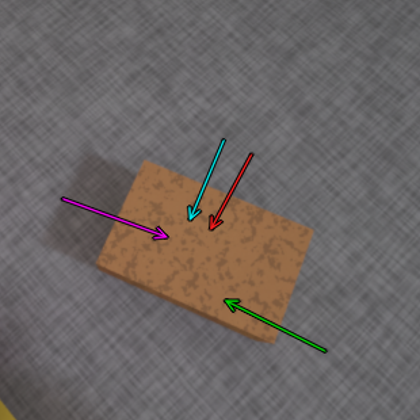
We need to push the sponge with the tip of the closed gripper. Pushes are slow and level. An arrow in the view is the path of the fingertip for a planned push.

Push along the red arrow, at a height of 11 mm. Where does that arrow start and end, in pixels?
From [251, 154] to [211, 228]

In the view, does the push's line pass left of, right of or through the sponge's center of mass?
Through it

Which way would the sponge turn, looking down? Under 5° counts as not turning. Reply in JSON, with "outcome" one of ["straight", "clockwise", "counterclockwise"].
{"outcome": "straight"}
